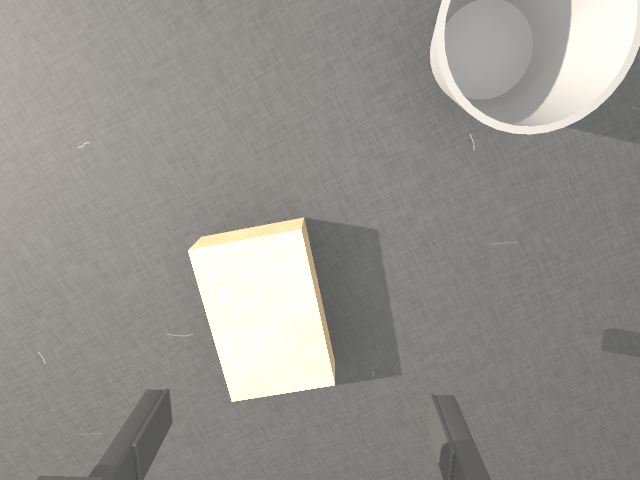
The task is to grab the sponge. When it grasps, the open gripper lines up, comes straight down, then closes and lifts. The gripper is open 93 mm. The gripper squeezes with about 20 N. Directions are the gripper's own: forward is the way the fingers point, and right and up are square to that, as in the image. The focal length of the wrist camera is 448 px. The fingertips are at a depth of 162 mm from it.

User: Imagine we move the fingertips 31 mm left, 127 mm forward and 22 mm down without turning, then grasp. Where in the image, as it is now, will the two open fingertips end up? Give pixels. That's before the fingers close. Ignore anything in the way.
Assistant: [194, 310] and [337, 312]

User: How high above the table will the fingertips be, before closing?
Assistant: 16 mm

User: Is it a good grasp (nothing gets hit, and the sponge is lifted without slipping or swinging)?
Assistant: Yes

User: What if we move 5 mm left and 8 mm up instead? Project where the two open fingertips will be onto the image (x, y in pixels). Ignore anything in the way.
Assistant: [156, 387] and [416, 392]

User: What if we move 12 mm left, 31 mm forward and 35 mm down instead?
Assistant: [174, 429] and [381, 433]

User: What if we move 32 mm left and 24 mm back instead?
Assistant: [41, 453] and [340, 459]
